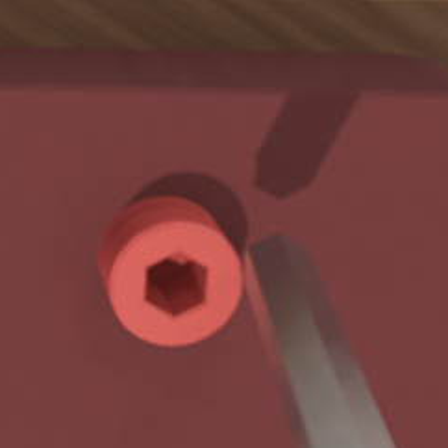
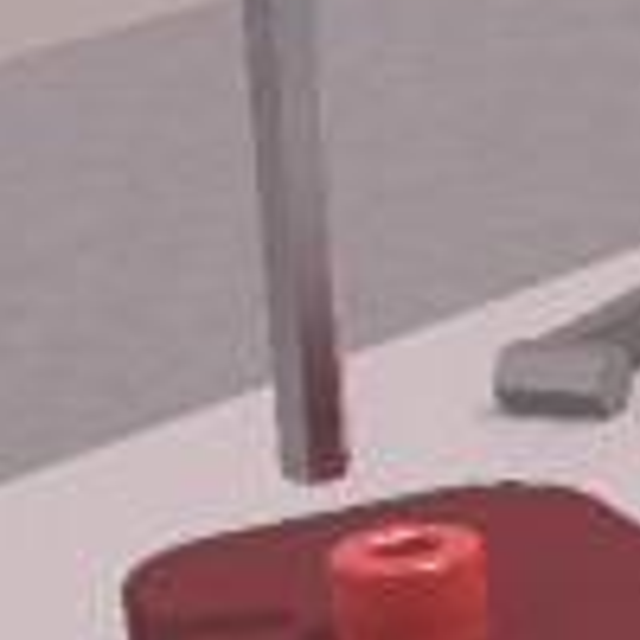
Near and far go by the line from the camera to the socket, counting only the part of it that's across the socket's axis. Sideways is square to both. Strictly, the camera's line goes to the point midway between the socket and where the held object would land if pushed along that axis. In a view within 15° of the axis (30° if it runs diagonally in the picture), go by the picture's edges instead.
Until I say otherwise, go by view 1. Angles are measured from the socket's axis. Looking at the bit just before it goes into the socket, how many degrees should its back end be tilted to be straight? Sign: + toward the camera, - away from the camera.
-4°
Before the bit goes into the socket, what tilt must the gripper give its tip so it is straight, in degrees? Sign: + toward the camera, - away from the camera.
+4°
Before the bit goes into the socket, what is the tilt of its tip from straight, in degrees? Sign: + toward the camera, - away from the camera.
-4°
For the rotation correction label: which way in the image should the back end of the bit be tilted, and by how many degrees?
Right, 6°
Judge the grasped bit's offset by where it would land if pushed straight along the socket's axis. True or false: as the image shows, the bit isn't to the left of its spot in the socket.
True
